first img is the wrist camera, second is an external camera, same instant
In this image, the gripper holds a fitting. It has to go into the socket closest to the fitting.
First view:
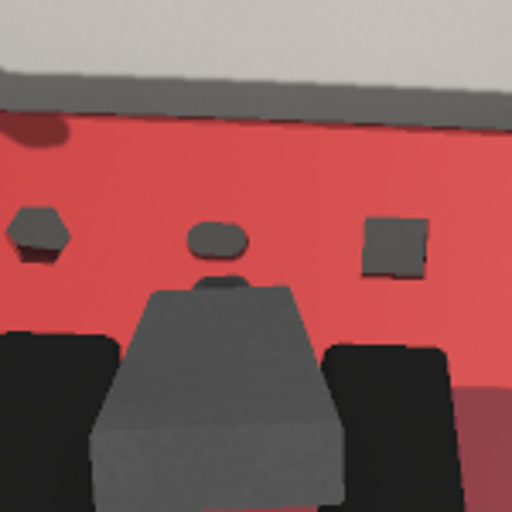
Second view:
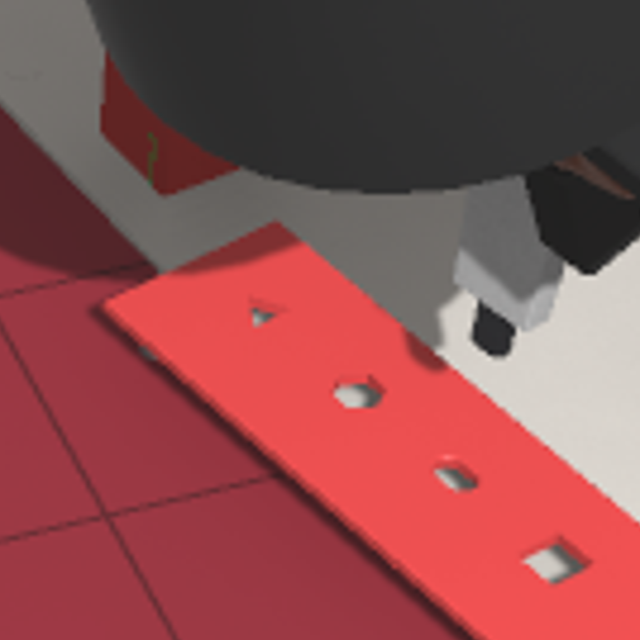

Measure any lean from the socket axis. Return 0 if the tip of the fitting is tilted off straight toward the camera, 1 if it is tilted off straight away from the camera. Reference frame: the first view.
1
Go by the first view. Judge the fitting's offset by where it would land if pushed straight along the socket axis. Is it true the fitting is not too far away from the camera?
Yes
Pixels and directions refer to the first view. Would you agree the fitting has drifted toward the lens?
Yes
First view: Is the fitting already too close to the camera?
Yes
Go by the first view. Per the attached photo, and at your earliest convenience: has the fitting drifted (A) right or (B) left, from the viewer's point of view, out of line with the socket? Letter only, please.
A
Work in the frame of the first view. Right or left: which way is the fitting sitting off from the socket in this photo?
right
